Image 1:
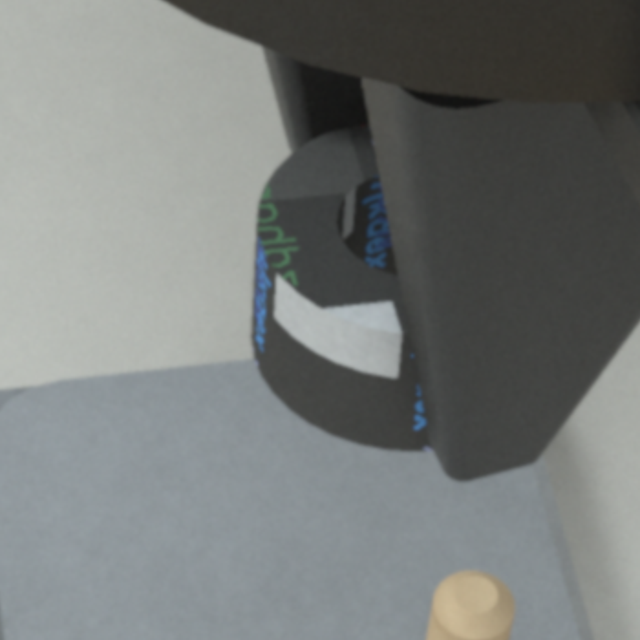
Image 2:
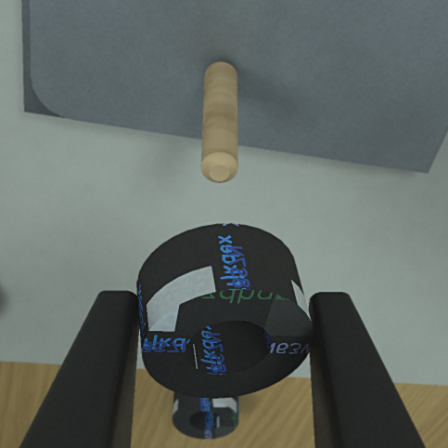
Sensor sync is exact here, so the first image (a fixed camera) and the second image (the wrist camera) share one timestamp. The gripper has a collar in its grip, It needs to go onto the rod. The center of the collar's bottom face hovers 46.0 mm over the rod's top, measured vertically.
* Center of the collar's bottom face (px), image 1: [404, 342]
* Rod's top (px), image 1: [476, 594]
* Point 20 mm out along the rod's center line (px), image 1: [497, 478]
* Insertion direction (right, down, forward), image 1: [-0.06, 0.59, 0.80]
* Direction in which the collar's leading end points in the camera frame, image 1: [-0.04, 0.70, 0.71]
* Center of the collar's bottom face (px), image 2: [217, 282]
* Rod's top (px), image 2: [219, 173]
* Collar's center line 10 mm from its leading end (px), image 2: [224, 328]
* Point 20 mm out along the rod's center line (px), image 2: [218, 233]
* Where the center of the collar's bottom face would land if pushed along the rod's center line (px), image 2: [219, 126]
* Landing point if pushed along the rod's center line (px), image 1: [364, 625]
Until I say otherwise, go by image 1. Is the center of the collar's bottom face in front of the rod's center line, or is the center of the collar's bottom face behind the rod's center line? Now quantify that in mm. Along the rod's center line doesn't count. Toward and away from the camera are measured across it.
5.9 mm in front
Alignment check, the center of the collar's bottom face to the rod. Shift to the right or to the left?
Right
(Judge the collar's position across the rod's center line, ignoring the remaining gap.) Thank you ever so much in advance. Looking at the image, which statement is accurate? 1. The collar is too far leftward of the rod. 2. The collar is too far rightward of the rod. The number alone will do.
1
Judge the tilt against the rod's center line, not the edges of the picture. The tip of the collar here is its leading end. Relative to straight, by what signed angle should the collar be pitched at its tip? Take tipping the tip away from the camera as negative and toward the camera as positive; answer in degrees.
-8°
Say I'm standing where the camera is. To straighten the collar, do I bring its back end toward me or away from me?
Toward
